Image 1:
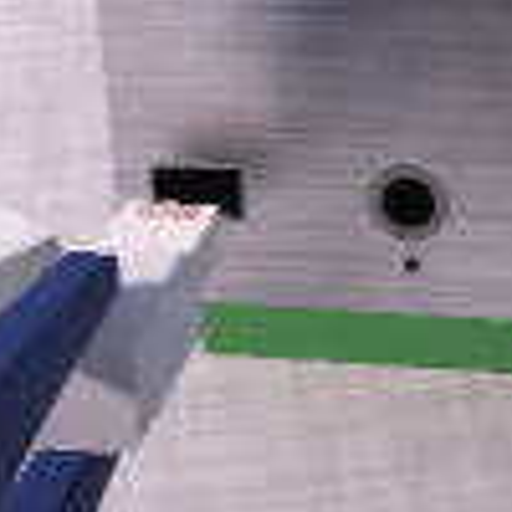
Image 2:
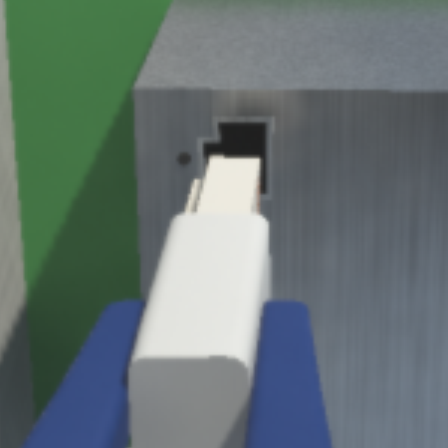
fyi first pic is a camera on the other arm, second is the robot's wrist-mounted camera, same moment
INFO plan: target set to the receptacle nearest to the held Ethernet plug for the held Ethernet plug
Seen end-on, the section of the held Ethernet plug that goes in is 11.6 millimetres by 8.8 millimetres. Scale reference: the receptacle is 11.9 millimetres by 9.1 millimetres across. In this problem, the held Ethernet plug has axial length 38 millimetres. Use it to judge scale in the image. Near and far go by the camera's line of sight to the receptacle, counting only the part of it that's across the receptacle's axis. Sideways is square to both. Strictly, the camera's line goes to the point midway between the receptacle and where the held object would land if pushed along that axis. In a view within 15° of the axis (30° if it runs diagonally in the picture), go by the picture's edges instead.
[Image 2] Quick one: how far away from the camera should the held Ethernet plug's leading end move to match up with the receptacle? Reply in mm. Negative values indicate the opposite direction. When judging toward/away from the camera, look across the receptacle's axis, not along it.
0.0
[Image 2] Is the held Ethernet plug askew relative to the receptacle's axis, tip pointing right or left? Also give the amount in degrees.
0 degrees
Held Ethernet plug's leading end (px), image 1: [175, 226]
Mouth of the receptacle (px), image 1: [197, 192]
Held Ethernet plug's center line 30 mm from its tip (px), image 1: [92, 361]
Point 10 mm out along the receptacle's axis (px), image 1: [172, 231]
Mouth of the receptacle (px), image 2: [242, 158]
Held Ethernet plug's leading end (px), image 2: [235, 194]
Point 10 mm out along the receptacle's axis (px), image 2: [234, 199]
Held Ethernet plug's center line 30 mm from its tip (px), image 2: [202, 361]
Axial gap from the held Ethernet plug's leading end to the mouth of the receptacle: 8.8 mm
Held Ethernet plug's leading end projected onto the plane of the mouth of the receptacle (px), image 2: [242, 158]
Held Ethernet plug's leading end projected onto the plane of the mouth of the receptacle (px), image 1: [197, 192]
